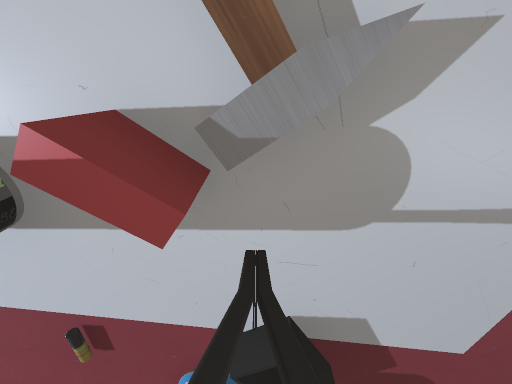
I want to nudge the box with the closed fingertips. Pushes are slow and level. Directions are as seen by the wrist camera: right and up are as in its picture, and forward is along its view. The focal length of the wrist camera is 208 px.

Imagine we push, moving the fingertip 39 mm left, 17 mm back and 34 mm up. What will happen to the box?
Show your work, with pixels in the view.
The push goes from (255, 256) to (170, 194).
In the view, it goes mostly left.
The center of mass is at (136, 171). Projected to the push's height, it's at (120, 182).
The push's line passes above the center of mass.
Pushing left, above the center of mass, turns it counterclockwise.
Answer: It slides, and turns counterclockwise by about 10° (seen from above).

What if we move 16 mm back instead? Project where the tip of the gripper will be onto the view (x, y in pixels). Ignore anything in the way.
(255, 267)

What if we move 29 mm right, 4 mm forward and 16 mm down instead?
(307, 283)

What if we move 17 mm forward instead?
(255, 248)
